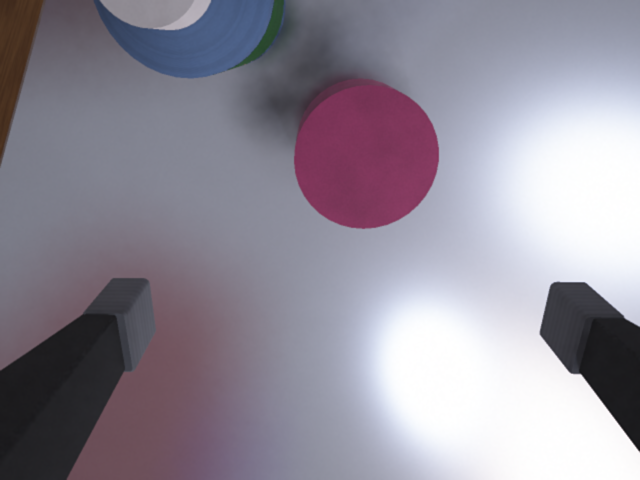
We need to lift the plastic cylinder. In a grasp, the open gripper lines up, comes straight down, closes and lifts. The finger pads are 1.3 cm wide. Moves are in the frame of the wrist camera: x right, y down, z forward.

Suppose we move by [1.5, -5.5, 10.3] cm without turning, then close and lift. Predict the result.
It's held firmly, and lifts cleanly.

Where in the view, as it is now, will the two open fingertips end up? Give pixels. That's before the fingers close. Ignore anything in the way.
[264, 154] and [470, 157]

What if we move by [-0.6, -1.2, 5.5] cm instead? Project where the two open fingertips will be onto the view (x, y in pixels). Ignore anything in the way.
[190, 250] and [455, 253]

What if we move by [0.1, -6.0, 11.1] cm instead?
[236, 146] and [436, 149]

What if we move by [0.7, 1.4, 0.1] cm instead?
[182, 362] and [569, 364]
